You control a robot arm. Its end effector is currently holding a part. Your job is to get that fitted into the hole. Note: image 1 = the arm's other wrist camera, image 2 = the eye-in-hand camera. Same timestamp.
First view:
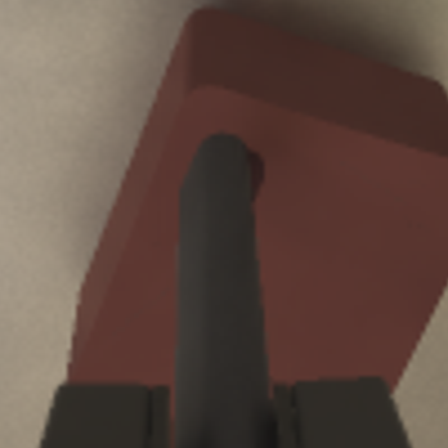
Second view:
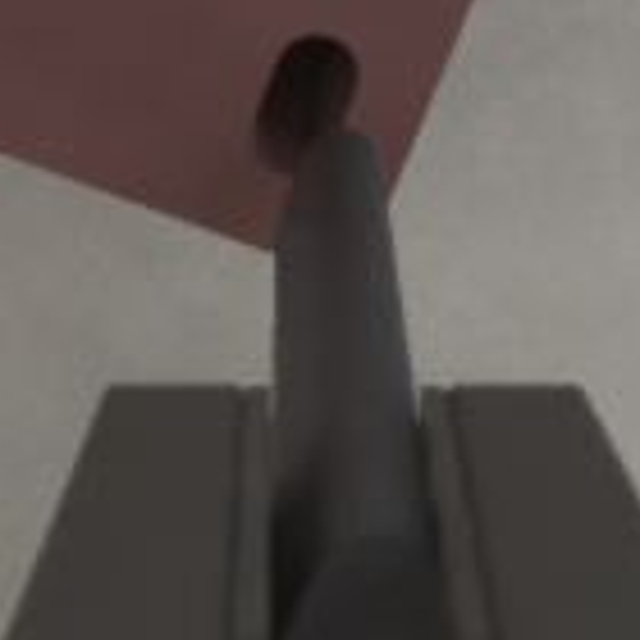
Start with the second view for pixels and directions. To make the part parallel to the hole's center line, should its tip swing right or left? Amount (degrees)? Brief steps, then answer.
Tip at [328, 195]
50 mm back along its center line: [344, 477]
If it were straight, that would be at [344, 477]
The difference has a component of 0.0 px right
At about 19.28 px/mm, that's 0.0 / 19.28 = 0.0 mm
Its rear end leans asin(0.0 / 50) = 0° that way
Final answer: 0 degrees
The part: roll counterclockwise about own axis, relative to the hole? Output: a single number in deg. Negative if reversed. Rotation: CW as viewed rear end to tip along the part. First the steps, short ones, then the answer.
Across its tip, its midline runs from [292, 180] to [364, 210]
Matched to the hole, that would run from [291, 181] to [365, 209]
So it's rolled about 2° clockwise
Final answer: -2
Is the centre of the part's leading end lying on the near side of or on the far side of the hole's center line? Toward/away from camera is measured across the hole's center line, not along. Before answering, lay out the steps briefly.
The second view: tip at [328, 195], hole at [304, 105]
The first view: tip at [214, 175], hole at [229, 189]
Let g be the gap along the axis, d the offset away from the second view's camera, and s the offset to the right in the second view
s ≈ 1.6 mm
In the second view it looks 6.7 mm out along the axis: 0.25 g + 0.97 d - 0.02 s = 6.7
In the first view it looks -1.7 mm out along the axis: 0.45 g - 0.89 d + 0.01 s = -1.7
Solving: g = 6.6 mm, d = 5.2 mm
Final answer: Far side
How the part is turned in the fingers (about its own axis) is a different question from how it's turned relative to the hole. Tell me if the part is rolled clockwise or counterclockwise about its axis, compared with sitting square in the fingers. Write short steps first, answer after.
Across its tip, its midline runs from [292, 180] to [364, 210]
Square in the fingers, that would run from [289, 195] to [367, 195]
So it's rolled about 23° clockwise
Final answer: Clockwise
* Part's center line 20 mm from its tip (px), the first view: [216, 262]
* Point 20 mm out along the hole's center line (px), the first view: [234, 273]
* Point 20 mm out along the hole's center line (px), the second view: [305, 179]
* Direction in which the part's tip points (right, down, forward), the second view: [0.00, -0.16, 0.99]
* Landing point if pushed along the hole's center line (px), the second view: [327, 170]
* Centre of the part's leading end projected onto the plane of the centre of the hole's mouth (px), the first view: [213, 150]
